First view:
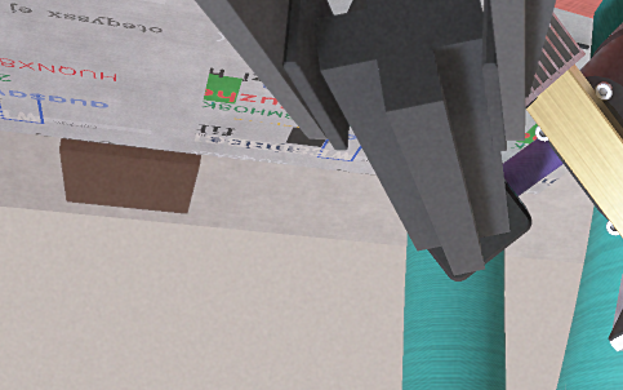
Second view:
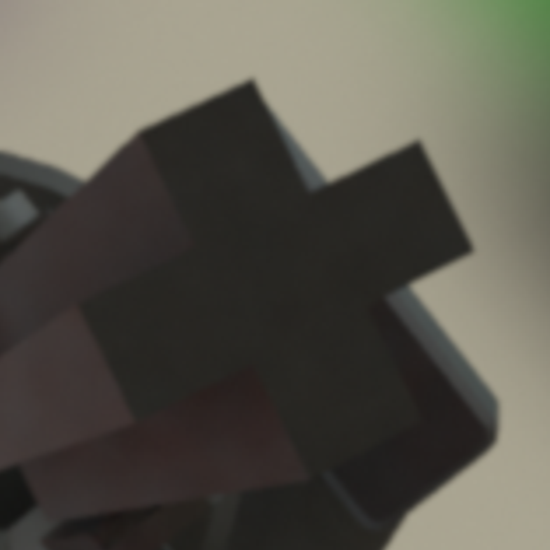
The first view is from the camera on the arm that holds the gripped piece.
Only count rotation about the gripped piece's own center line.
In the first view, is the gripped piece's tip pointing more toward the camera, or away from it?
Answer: away
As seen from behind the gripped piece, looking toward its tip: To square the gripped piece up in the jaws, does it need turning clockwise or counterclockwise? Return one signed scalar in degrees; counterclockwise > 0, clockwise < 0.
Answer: -13
